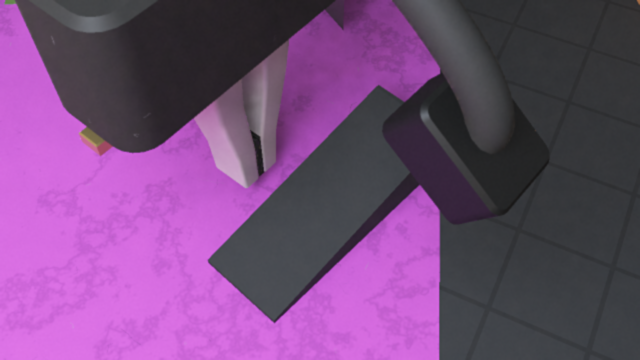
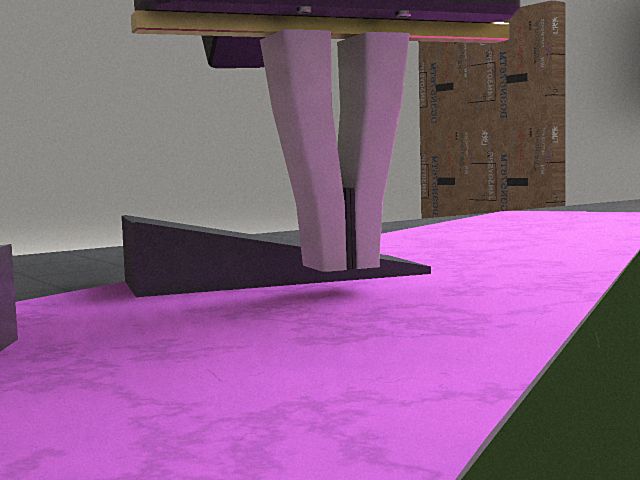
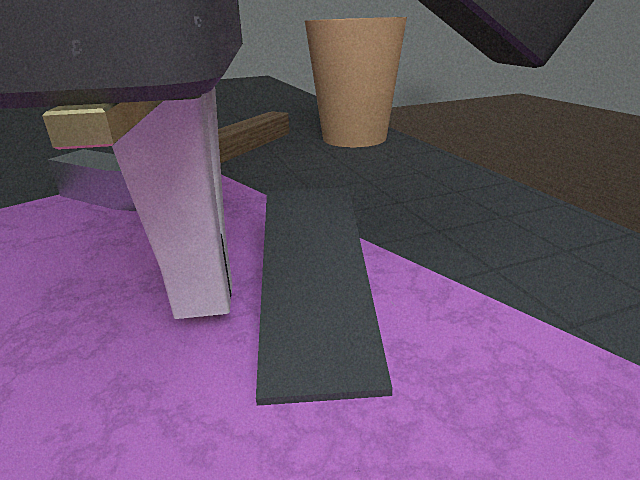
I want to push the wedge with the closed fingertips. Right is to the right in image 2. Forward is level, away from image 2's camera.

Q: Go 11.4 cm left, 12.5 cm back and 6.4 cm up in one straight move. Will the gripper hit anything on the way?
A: No.
